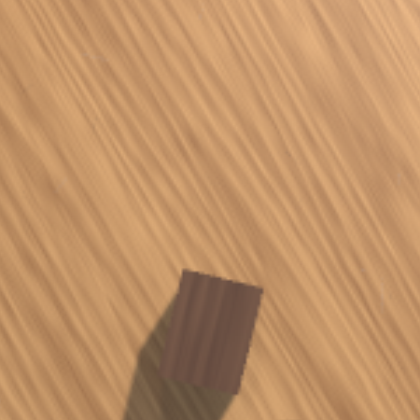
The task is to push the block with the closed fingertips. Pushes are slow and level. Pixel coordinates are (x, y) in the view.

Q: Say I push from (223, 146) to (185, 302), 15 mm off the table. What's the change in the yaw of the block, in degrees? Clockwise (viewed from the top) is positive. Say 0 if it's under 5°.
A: -20
